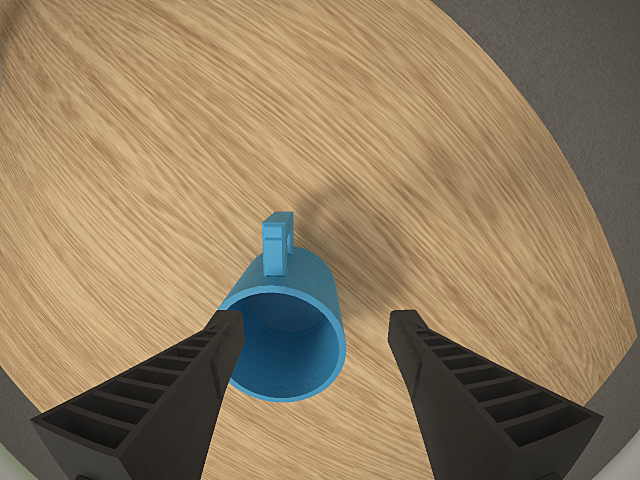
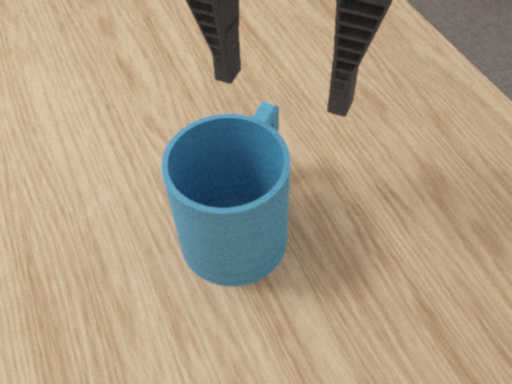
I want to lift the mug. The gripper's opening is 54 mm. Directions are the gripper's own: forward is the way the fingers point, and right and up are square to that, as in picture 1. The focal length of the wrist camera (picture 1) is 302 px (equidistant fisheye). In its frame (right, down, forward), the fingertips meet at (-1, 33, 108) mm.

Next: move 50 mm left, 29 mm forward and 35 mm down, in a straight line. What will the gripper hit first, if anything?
Nothing
